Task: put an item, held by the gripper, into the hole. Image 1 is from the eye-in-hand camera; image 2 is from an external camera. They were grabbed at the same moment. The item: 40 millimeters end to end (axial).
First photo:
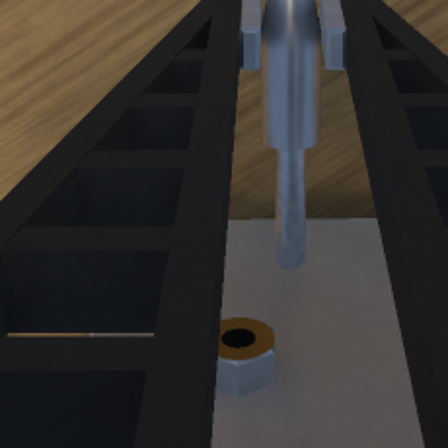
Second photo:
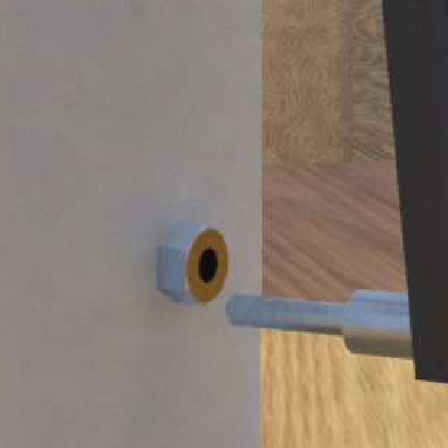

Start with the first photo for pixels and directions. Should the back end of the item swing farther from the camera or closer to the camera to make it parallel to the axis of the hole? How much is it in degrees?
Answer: farther, 1°
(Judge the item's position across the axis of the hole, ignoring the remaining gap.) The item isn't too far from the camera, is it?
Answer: Yes, it is.
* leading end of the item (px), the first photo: (290, 264)
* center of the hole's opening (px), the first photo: (238, 338)
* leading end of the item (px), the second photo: (232, 309)
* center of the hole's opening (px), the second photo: (207, 265)
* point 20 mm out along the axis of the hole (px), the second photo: (342, 279)
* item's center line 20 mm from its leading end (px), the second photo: (372, 323)
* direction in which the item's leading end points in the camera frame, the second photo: [-0.86, -0.06, 0.51]
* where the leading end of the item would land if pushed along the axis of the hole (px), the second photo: (177, 302)
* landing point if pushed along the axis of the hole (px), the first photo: (290, 321)
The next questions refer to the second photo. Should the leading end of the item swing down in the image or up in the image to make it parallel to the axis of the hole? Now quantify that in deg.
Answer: up, 1°
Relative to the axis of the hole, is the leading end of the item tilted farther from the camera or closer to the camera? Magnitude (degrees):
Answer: 0°
